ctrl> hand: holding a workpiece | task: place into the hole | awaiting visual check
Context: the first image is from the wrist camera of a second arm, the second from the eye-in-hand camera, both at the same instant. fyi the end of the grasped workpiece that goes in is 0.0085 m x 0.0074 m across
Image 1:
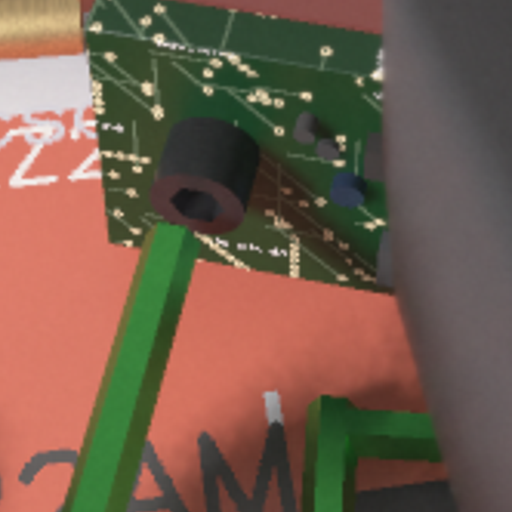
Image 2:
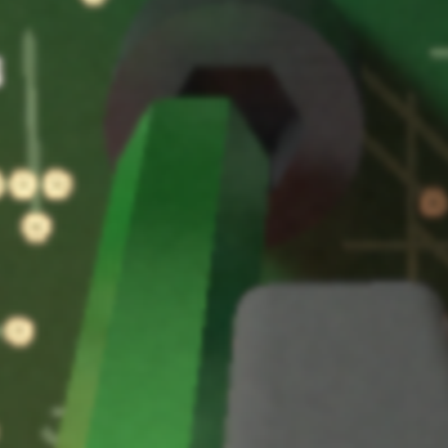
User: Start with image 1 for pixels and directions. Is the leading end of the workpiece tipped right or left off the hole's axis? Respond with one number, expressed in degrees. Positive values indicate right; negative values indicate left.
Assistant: -0.8
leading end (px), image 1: (174, 235)
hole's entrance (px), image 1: (196, 205)
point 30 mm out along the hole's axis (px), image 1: (144, 378)
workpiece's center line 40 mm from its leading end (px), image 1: (101, 484)
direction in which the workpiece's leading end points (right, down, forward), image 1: [0.19, -0.70, 0.68]
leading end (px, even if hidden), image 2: (194, 159)
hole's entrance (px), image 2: (233, 129)
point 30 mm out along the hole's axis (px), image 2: (206, 298)
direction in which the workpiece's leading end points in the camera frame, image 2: [0.01, -0.35, 0.94]
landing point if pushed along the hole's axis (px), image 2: (199, 129)
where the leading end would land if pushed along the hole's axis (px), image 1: (184, 202)
